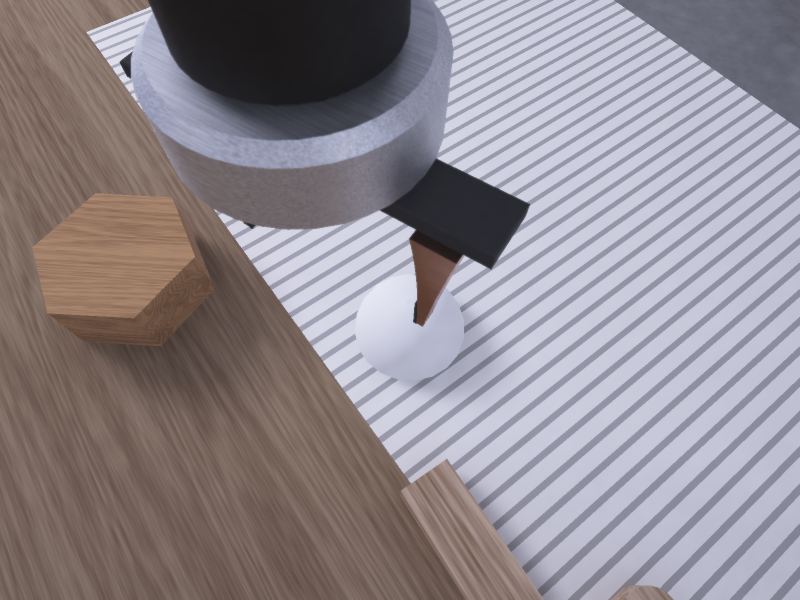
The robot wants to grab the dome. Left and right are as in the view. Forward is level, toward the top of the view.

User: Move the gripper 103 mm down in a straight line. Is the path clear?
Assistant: No
